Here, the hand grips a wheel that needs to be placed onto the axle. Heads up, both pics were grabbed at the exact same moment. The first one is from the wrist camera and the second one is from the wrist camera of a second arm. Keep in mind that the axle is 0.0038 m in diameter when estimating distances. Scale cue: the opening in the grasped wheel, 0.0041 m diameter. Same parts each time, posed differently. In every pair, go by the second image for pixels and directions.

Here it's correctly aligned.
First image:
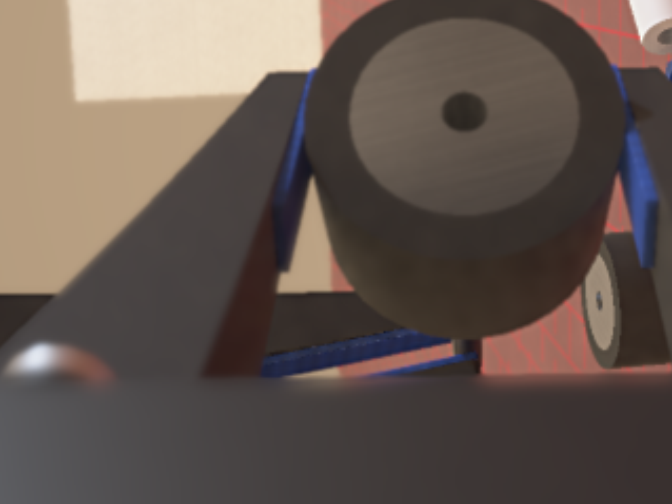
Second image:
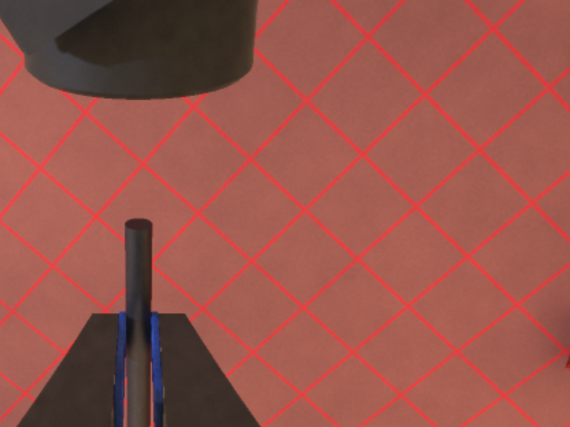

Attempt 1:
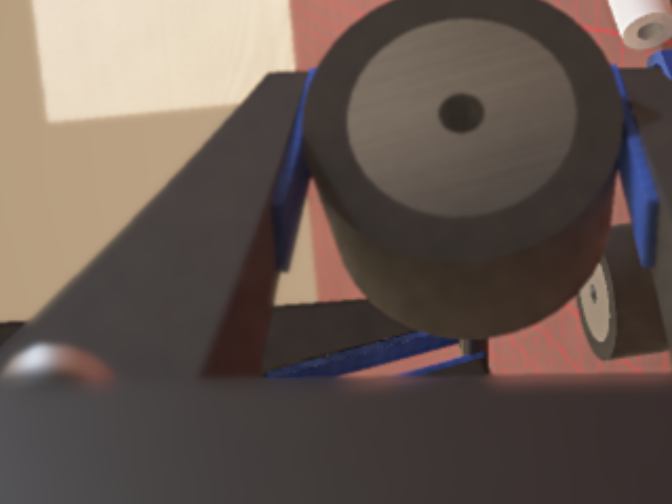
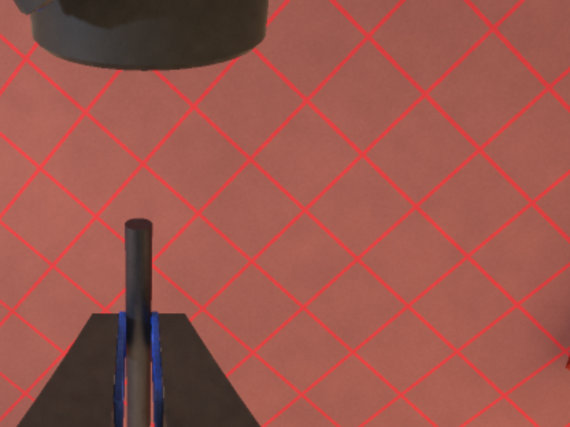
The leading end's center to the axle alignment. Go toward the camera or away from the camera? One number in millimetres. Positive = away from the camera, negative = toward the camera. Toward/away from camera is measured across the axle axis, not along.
+0.3
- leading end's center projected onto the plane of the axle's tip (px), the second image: (147, 225)

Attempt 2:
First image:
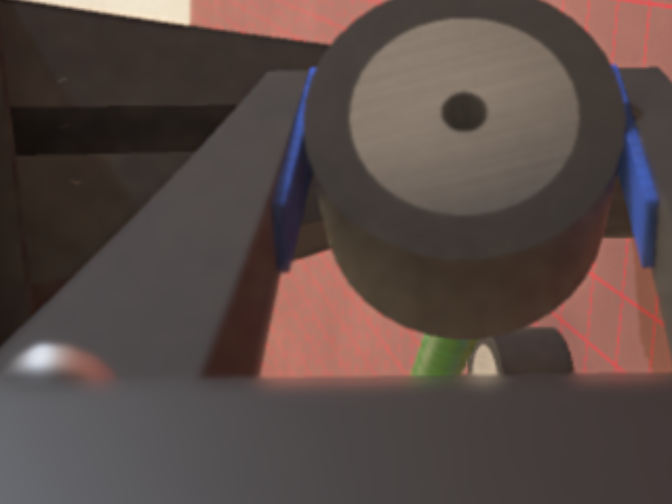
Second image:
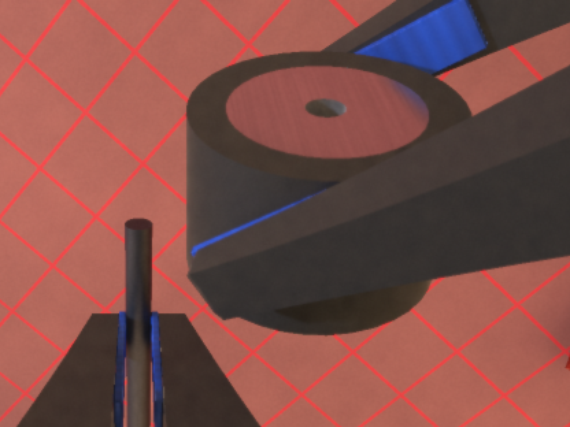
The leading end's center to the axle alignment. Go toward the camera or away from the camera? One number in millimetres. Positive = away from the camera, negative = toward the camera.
+15.8
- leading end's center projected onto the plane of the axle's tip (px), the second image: (302, 290)

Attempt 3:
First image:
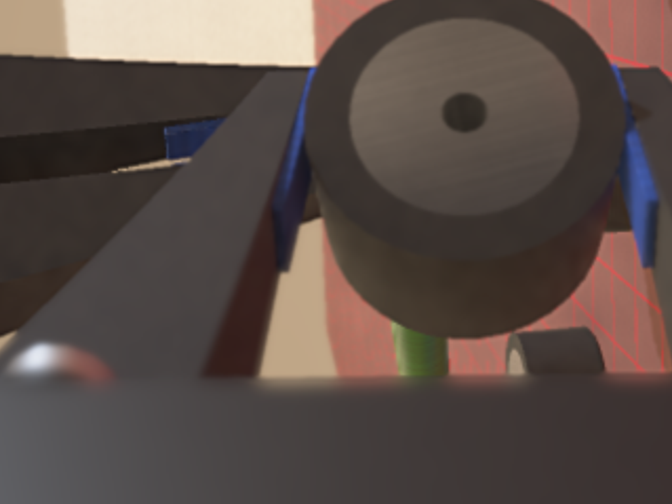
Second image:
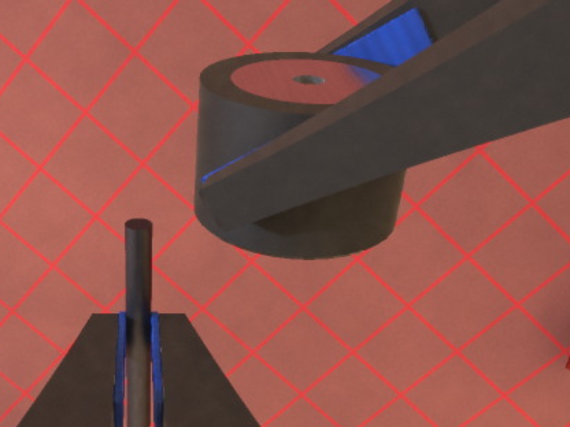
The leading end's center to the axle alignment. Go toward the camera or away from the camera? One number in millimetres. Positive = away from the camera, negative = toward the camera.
-4.7
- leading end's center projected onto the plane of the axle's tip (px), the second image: (292, 216)
